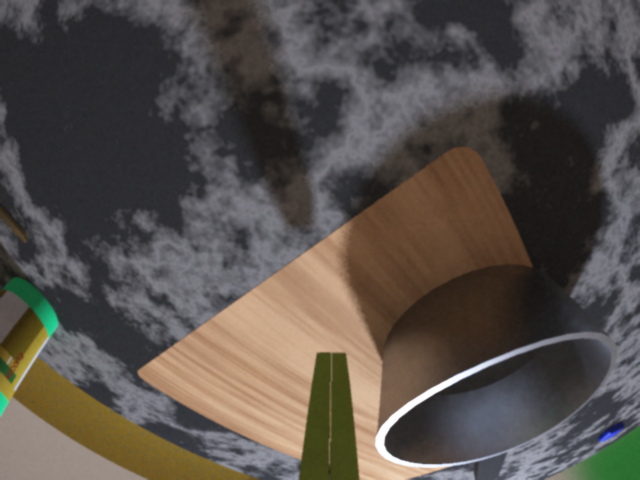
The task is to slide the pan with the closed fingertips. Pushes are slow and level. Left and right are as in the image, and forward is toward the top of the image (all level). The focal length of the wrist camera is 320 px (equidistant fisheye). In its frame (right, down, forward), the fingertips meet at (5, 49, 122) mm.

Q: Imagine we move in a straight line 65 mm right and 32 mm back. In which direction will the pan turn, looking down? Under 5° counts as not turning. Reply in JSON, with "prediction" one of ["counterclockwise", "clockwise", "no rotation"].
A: {"prediction": "no rotation"}
